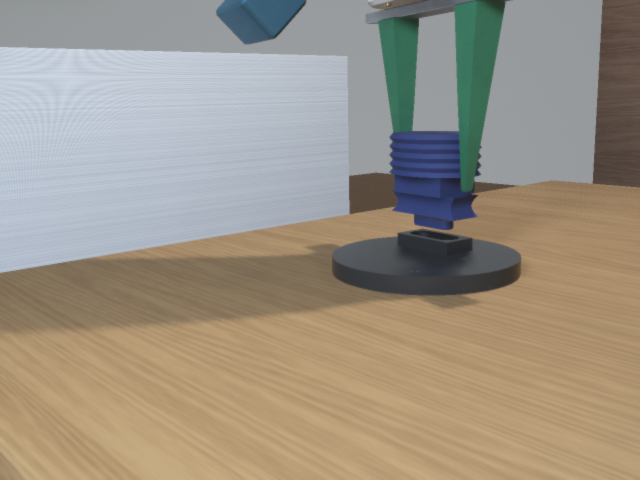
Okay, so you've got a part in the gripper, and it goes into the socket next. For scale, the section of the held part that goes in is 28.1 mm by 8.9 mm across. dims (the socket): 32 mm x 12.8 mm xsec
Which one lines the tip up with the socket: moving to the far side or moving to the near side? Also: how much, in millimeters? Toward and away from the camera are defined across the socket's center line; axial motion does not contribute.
Hard to tell from this view: somewhere between 10 mm to the near side and 3 mm to the far side. I'd look again from closer, or from another side.
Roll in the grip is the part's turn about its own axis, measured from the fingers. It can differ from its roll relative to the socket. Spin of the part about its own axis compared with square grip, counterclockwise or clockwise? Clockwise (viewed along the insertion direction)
counterclockwise
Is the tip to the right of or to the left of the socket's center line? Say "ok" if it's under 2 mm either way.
ok
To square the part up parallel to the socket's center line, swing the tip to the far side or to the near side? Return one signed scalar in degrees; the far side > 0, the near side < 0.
0
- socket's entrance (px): [434, 235]
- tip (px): [433, 226]
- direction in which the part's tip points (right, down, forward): [0.02, 0.98, 0.20]
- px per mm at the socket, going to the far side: 0.3
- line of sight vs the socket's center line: 79°
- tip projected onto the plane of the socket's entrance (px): [433, 235]
